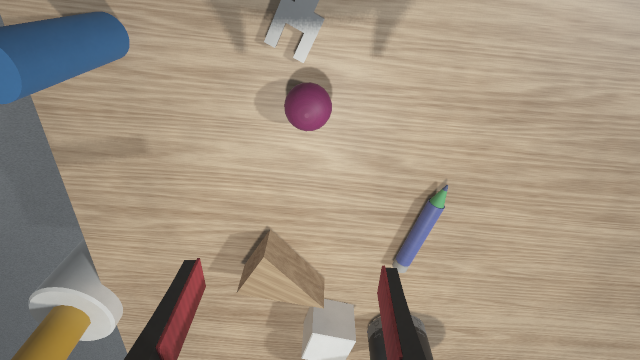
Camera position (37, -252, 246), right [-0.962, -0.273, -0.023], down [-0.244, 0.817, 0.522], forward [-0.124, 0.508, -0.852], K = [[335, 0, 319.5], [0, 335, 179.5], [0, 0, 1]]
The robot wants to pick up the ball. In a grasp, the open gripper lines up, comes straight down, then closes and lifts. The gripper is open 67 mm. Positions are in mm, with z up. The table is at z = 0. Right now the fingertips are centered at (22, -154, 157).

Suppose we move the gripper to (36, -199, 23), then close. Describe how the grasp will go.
The fingers miss it, and close on air.
